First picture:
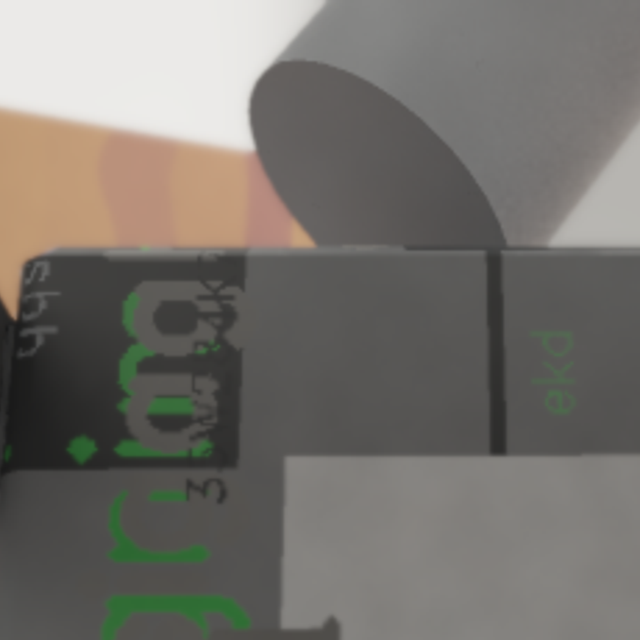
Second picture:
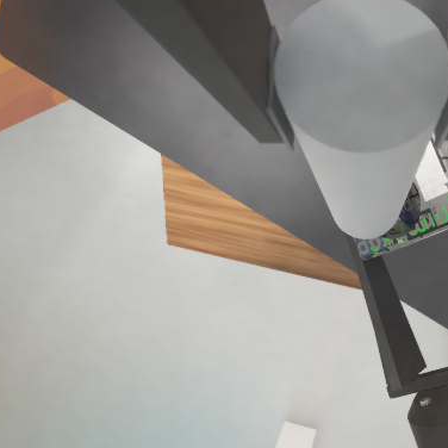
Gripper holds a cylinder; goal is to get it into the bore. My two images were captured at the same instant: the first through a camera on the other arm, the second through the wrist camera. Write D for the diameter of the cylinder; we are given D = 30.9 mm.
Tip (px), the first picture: [377, 205]
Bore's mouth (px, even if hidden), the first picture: [386, 366]
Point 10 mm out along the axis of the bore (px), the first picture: [386, 269]
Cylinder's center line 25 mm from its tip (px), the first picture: [515, 36]
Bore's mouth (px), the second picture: [388, 203]
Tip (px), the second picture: [365, 203]
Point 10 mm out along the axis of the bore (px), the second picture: [378, 205]
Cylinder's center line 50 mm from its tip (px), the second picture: [365, 177]
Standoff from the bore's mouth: 18.2 mm
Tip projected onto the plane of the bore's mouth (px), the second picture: [385, 200]
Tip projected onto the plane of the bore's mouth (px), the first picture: [376, 376]
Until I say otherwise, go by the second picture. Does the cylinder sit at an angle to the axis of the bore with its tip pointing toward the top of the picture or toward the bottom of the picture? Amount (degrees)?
Down, 10°
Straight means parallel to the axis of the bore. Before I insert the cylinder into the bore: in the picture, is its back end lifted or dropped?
Lifted
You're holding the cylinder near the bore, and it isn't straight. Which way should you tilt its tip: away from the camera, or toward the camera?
toward
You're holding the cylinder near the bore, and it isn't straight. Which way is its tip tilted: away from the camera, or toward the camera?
away
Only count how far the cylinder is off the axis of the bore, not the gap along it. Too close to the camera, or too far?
Too far.
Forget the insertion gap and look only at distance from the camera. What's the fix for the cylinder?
Move it toward the camera.
